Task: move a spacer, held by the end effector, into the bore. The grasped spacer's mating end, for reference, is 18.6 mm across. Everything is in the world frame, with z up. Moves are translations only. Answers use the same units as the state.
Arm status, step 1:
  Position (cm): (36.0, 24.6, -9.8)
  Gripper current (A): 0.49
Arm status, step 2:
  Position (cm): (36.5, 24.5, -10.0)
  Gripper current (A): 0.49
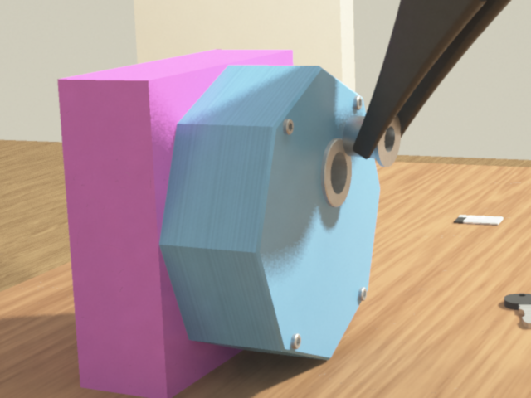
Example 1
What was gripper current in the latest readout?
0.49 A
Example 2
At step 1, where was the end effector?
(36.0, 24.6, -9.8)
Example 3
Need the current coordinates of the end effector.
(36.5, 24.5, -10.0)
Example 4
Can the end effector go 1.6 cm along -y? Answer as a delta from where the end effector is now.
(0.0, -1.6, 0.0)
